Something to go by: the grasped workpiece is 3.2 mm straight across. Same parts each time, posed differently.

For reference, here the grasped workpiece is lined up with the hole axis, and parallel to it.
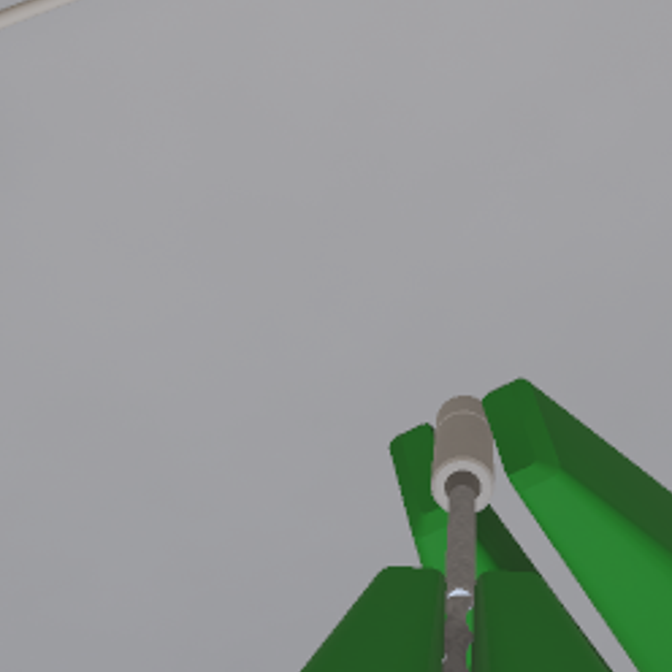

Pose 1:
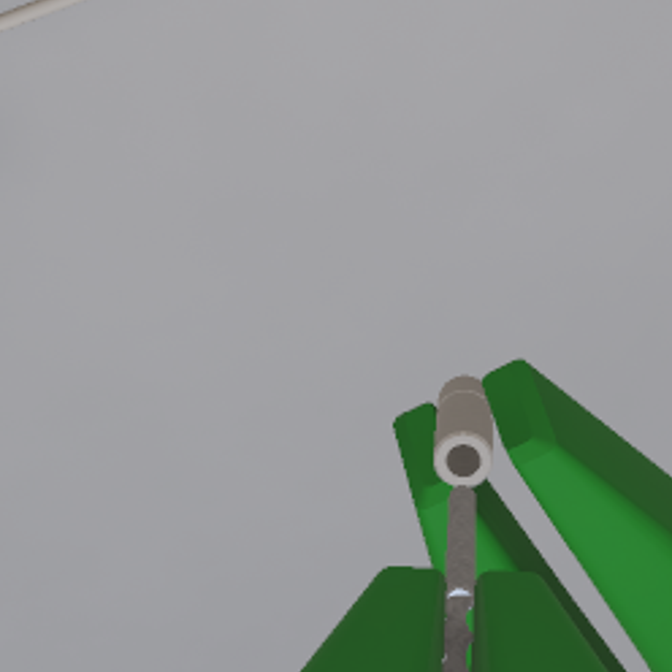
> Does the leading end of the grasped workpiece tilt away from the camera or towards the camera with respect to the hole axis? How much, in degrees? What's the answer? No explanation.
0°
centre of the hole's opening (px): (463, 460)
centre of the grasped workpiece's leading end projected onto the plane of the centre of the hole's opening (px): (463, 459)
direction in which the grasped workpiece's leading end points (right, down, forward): [0.02, -0.27, 0.96]

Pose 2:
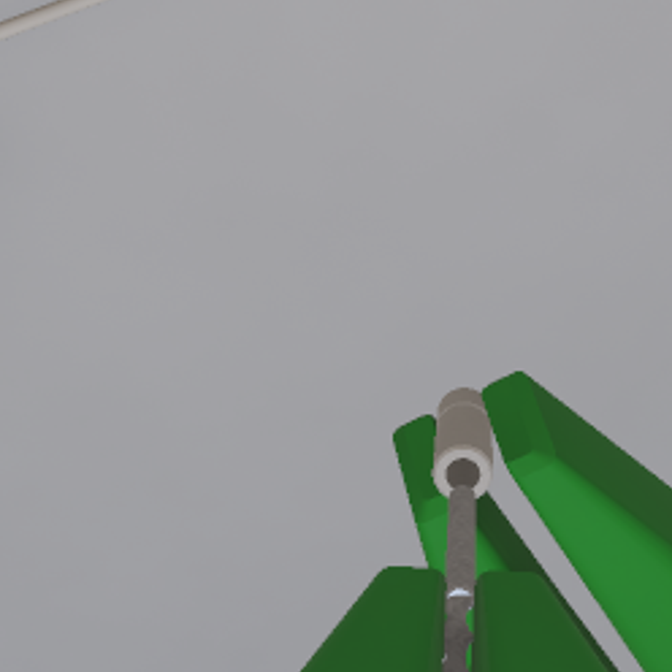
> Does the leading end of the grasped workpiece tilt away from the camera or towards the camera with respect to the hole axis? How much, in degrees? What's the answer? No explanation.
0°
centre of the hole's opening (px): (462, 474)
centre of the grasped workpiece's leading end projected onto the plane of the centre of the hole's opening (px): (463, 462)
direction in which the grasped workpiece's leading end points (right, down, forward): [0.02, -0.27, 0.96]

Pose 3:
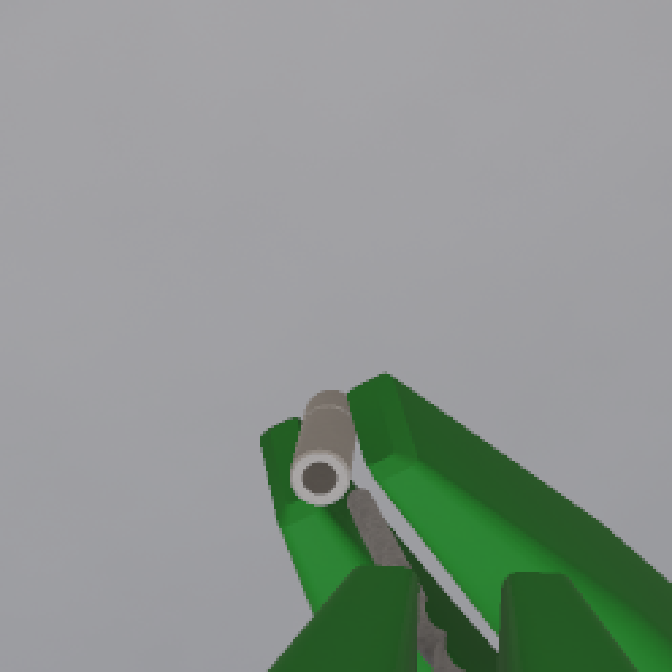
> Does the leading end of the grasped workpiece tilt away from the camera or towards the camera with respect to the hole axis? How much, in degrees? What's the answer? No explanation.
3° away
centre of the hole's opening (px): (319, 478)
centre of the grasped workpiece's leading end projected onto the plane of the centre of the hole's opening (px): (363, 461)
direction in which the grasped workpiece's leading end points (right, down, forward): [-0.25, -0.26, 0.93]

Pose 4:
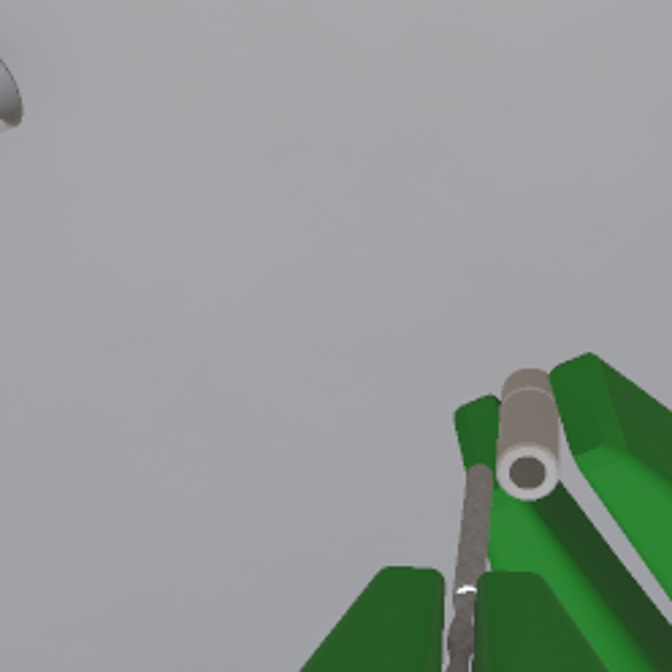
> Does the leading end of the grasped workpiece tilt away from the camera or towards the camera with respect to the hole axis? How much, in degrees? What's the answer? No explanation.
0°
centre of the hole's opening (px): (527, 473)
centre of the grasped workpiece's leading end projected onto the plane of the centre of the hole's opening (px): (480, 468)
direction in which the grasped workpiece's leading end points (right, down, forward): [0.07, -0.36, 0.93]

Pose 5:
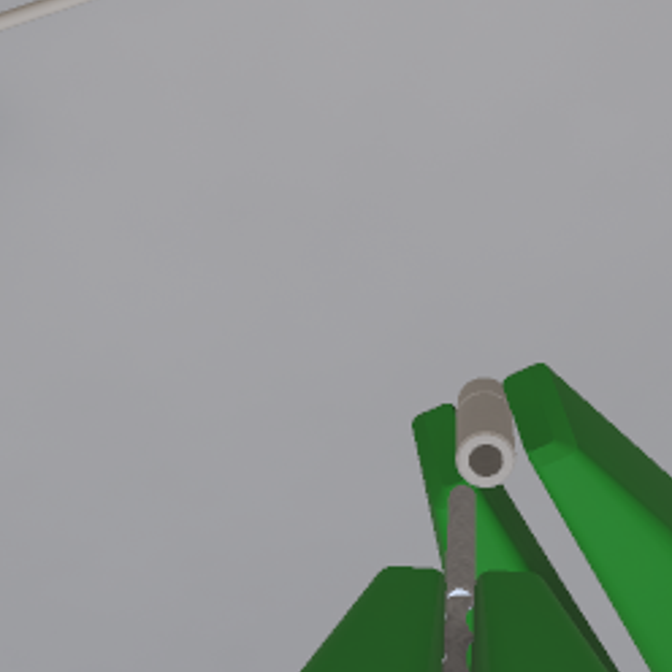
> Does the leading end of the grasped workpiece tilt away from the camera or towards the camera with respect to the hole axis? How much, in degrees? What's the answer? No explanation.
1° towards
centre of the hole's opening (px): (485, 460)
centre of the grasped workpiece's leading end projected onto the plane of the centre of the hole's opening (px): (463, 458)
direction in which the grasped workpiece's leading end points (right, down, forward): [0.02, -0.27, 0.96]

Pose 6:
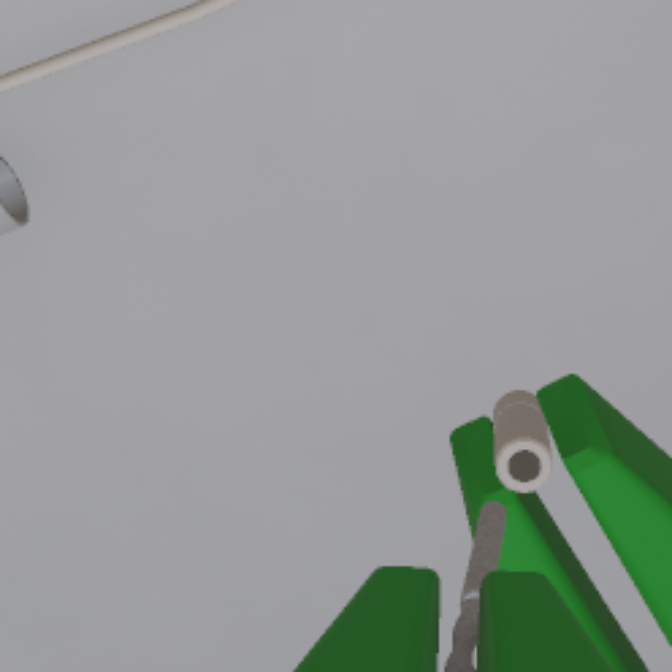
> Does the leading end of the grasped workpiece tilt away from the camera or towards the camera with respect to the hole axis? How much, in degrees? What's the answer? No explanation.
1° away
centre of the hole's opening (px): (524, 466)
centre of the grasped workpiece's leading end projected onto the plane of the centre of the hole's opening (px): (492, 462)
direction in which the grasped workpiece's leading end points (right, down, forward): [0.10, -0.21, 0.97]

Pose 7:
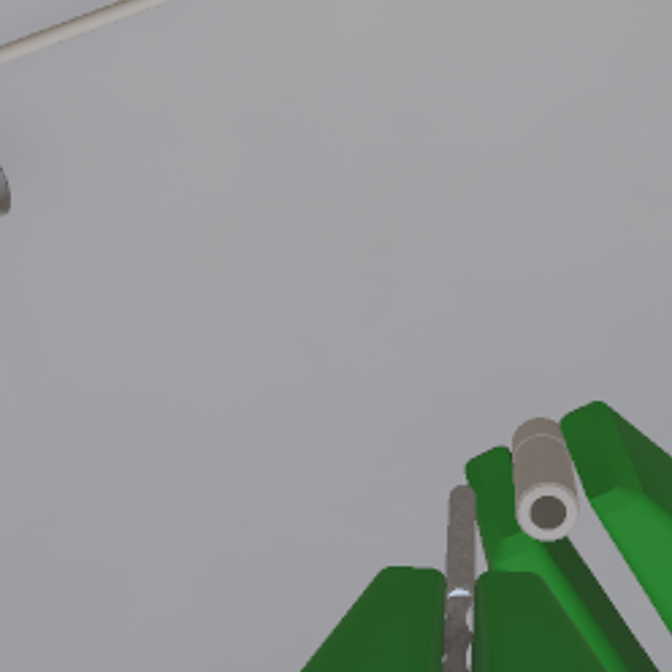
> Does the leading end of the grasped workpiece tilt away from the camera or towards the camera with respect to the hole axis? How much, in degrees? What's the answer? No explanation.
0°
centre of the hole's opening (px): (548, 512)
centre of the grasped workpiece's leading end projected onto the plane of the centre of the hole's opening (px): (462, 492)
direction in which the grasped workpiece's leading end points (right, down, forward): [0.02, -0.27, 0.96]
